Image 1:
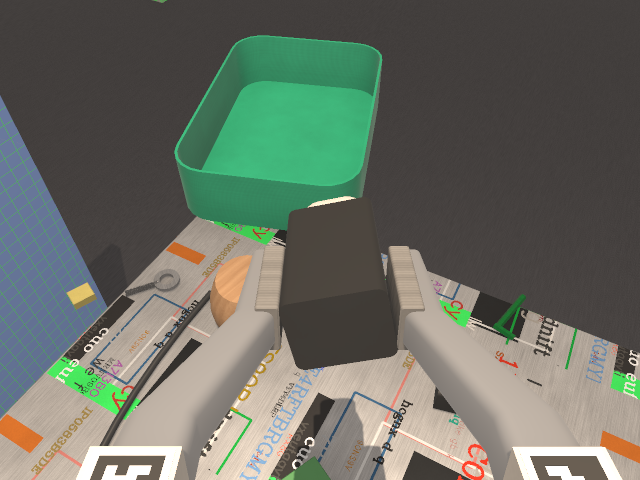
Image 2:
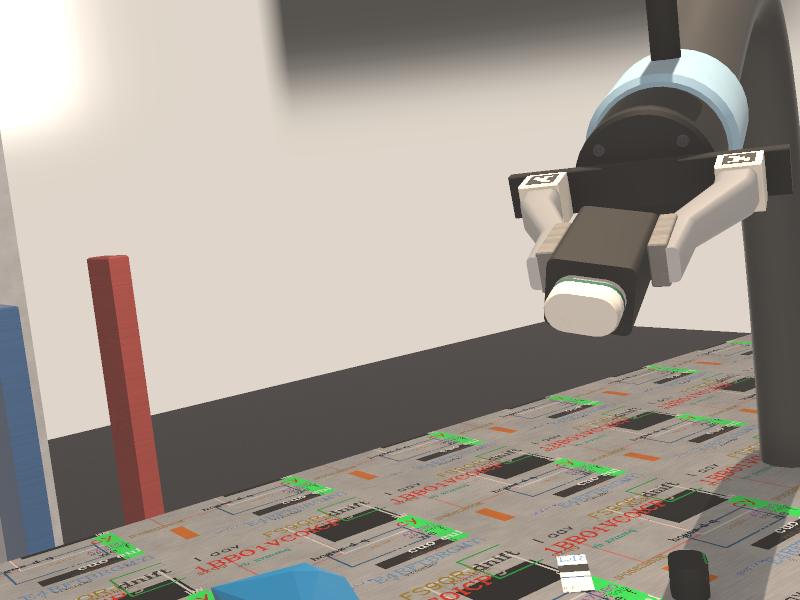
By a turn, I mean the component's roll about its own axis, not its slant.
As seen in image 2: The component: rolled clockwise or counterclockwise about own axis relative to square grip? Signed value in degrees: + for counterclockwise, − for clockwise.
-12
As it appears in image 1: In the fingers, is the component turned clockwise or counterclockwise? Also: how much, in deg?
12 deg counterclockwise
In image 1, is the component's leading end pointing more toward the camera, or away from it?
away
